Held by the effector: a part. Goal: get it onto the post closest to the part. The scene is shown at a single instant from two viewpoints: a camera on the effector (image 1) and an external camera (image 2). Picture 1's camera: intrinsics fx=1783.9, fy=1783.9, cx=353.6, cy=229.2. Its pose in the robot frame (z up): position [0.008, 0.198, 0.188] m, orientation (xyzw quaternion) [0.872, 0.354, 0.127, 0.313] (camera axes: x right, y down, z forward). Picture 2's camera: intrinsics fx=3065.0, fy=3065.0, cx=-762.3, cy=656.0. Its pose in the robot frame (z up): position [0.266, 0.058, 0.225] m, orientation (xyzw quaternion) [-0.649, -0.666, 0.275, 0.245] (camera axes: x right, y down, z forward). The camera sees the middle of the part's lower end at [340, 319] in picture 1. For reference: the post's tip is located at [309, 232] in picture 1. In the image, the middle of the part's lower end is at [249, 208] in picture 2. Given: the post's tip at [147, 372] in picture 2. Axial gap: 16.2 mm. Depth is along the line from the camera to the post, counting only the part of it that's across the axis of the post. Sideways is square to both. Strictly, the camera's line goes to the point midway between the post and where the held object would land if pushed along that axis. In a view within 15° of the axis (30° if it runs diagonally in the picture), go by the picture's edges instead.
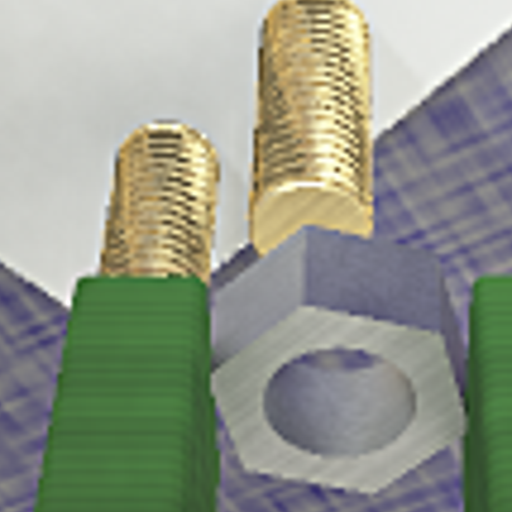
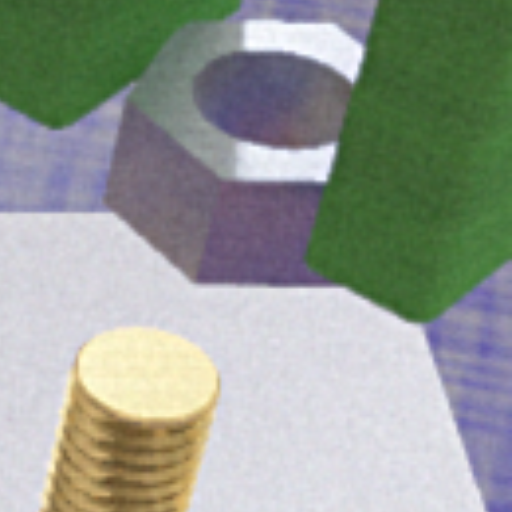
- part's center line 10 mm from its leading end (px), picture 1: [339, 402]
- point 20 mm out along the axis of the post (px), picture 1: [305, 382]
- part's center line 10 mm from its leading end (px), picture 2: [277, 101]
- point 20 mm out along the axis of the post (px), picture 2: [196, 172]
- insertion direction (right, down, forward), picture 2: [0.03, 0.68, 0.73]
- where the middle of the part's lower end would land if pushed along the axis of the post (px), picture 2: [206, 368]
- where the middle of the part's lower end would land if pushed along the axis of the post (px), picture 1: [341, 200]
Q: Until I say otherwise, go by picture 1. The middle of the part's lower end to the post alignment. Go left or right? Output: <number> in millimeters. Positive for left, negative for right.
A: 2.9
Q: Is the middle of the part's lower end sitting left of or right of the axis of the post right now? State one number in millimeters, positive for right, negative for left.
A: 2.9
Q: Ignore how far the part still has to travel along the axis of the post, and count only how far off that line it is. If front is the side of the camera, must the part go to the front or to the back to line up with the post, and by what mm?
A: To the back, 3.9 mm.
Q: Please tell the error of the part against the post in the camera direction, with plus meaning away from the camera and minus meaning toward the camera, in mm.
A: -3.9 mm
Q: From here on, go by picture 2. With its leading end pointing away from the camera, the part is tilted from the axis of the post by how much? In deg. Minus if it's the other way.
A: 0
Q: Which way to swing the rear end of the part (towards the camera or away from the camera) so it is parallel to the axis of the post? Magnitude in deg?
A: 0 degrees
